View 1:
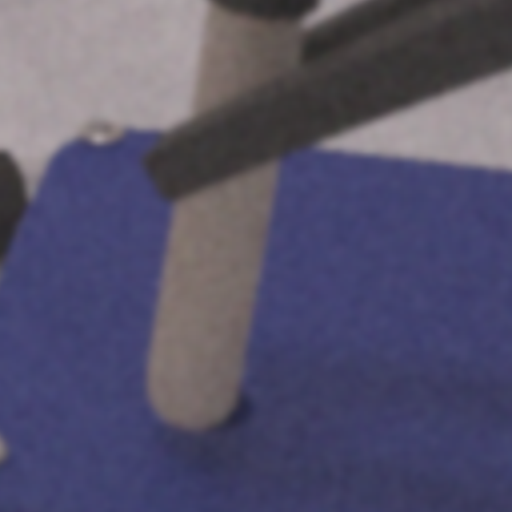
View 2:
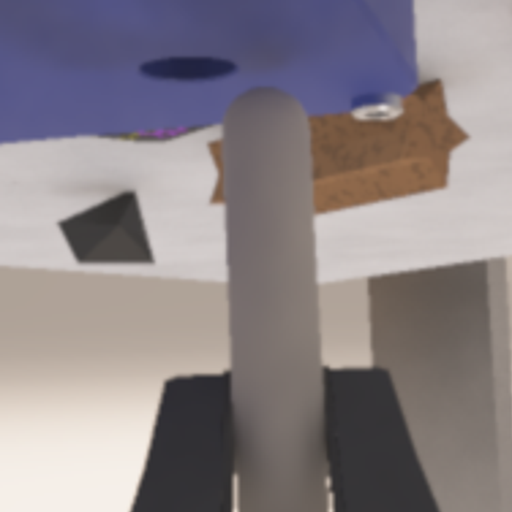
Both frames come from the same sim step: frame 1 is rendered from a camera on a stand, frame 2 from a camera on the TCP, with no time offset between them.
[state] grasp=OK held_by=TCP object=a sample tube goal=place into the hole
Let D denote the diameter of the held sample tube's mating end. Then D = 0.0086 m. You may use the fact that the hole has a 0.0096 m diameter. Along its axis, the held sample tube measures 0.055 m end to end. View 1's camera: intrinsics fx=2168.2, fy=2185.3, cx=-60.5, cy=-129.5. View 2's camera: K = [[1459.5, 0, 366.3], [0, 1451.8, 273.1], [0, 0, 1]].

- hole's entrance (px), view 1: (203, 401)
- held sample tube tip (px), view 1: (186, 419)
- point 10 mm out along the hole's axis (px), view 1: (207, 312)
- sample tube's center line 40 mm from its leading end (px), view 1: (250, 43)
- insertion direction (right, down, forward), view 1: [-0.01, 0.94, 0.33]
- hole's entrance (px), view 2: (188, 70)
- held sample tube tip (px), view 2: (263, 89)
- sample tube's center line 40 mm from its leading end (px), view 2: (282, 496)
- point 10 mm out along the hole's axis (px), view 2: (191, 168)
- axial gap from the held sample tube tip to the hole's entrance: 2.6 mm
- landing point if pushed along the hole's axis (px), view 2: (262, 64)
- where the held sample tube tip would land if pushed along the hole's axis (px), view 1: (185, 442)

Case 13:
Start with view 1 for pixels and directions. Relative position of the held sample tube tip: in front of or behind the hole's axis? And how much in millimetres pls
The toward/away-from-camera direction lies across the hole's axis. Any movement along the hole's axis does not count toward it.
in front, 7.3 mm

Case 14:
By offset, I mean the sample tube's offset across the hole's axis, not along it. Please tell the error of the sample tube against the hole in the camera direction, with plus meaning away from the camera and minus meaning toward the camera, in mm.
-7.3 mm

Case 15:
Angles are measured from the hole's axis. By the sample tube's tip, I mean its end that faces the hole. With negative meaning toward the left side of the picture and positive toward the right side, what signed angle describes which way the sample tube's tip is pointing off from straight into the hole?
-6°

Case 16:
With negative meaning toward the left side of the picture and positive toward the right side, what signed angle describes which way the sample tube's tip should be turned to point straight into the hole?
+6°

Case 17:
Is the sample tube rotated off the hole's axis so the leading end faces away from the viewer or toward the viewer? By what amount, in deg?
away, 2°

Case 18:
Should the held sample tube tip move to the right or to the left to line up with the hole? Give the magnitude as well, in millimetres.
right, 1.5 mm

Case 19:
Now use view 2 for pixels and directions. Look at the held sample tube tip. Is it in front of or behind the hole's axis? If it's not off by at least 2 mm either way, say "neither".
neither

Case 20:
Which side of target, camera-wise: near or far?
Near.
